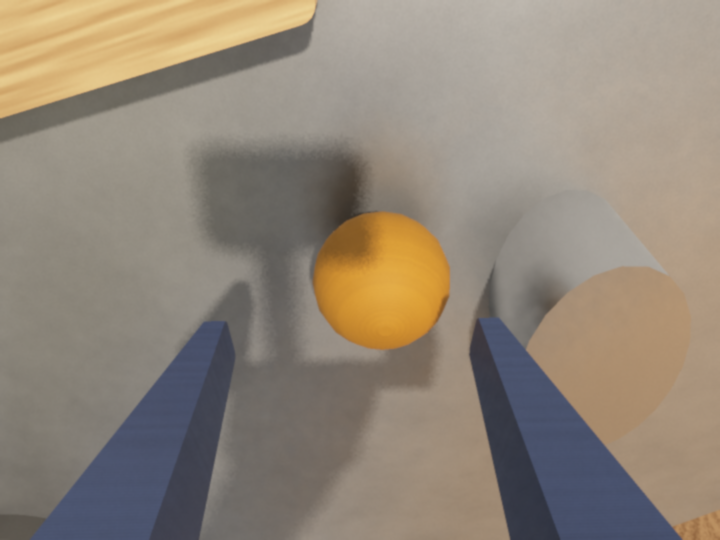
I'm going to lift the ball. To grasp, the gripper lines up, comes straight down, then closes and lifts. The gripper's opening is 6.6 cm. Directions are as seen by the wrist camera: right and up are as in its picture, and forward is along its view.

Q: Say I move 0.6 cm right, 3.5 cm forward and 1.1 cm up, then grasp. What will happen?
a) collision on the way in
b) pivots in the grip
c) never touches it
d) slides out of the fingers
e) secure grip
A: e

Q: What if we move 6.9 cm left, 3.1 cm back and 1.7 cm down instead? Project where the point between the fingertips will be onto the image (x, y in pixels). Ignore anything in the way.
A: [13, 443]

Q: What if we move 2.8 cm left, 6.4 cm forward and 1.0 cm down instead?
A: [286, 337]

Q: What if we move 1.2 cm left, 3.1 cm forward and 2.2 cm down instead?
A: [318, 386]

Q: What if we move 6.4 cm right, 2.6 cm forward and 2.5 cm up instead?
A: [548, 249]

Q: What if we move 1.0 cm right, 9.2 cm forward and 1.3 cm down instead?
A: [377, 335]

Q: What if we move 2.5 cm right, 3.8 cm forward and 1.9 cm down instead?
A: [425, 373]

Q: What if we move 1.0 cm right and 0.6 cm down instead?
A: [387, 358]
